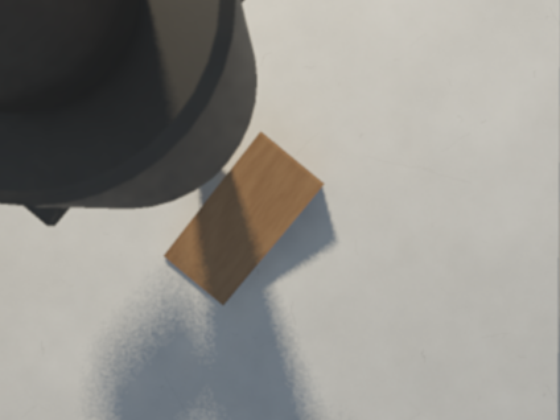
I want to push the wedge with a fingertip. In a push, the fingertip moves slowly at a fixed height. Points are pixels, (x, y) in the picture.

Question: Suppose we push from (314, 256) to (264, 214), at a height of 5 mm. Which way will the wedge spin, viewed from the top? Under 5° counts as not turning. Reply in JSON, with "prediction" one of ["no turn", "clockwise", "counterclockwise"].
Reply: {"prediction": "no turn"}
